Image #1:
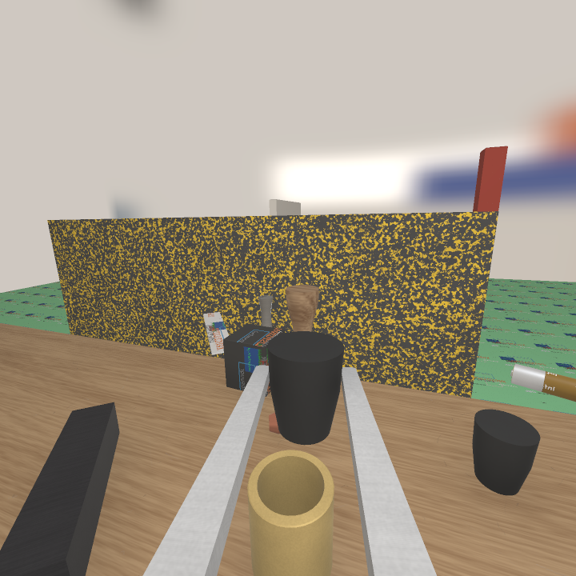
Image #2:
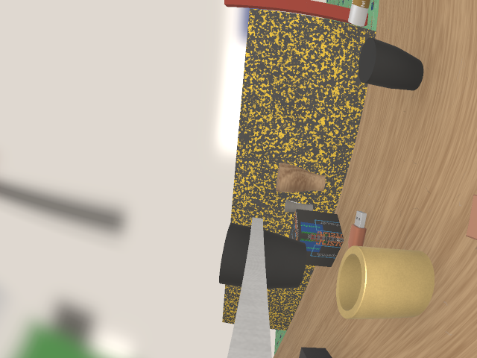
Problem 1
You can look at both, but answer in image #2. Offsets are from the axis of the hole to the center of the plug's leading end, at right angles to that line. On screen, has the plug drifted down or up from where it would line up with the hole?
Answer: Up
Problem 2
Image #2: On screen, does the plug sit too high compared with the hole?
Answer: Yes
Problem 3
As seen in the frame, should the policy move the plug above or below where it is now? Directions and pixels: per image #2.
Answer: Below
